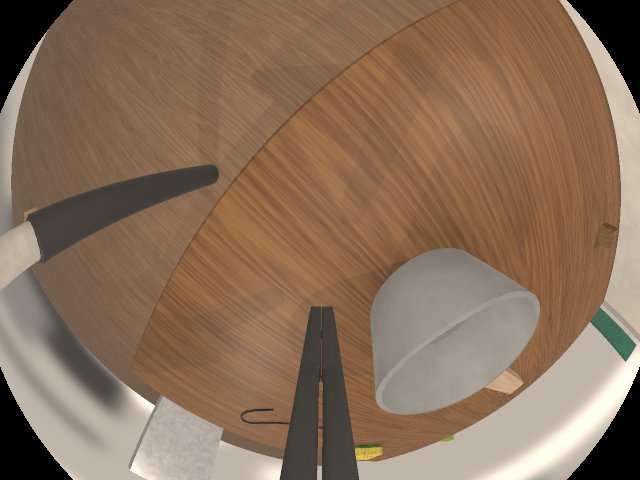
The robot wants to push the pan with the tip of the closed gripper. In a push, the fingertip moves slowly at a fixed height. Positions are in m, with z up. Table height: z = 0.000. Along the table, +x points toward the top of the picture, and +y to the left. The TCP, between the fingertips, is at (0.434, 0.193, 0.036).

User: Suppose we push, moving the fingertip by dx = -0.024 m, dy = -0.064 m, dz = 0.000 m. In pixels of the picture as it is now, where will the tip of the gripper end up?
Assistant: (424, 338)

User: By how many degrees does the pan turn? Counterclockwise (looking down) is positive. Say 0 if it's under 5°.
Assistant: 0

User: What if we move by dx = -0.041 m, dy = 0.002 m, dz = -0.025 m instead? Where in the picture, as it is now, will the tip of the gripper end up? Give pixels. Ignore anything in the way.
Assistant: (319, 334)

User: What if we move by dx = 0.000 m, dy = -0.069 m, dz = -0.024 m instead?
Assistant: (427, 285)
